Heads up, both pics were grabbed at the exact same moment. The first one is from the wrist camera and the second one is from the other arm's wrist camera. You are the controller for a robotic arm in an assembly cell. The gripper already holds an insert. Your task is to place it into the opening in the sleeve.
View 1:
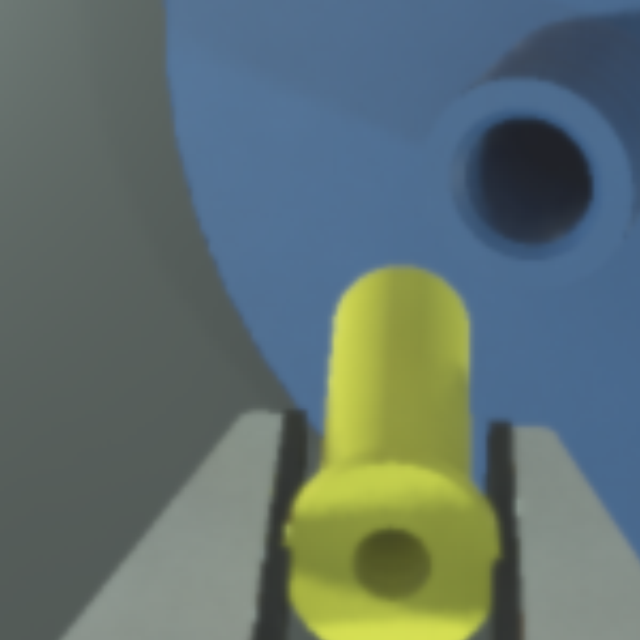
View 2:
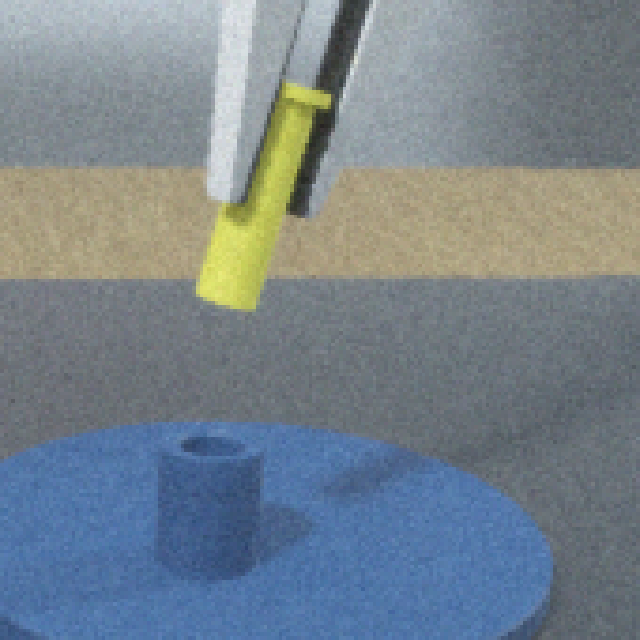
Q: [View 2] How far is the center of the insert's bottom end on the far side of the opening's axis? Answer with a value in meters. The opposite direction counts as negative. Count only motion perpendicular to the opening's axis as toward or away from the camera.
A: -0.0044
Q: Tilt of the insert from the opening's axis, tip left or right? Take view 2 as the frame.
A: Left
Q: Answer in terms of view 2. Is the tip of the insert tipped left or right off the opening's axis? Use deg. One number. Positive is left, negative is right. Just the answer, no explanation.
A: 14
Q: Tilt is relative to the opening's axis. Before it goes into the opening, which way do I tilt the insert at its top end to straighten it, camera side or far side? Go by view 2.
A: Camera side
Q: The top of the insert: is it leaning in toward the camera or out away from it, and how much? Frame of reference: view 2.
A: Out away from the camera, 9 degrees
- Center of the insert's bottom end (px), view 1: x=401, y=329
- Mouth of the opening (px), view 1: x=525, y=184
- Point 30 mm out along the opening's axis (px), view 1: x=418, y=305
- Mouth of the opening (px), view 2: x=212, y=442
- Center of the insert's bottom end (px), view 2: x=225, y=301
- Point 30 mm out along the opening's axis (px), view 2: x=221, y=263
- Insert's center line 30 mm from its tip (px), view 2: x=282, y=109
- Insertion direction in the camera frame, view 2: [-0.02, 0.91, 0.42]
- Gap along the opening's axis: 0.0253 m
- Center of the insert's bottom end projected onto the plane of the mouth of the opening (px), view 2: x=216, y=452
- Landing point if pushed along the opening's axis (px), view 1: x=493, y=225
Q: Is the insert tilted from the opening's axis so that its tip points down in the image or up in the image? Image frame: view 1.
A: Up
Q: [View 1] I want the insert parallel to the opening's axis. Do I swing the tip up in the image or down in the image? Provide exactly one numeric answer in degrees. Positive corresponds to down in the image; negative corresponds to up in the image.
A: 4
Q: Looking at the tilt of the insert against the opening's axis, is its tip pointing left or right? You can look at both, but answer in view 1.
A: Left
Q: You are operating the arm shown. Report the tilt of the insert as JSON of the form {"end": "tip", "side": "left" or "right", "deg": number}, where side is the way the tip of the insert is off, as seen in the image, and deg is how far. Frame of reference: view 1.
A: {"end": "tip", "side": "left", "deg": 16}
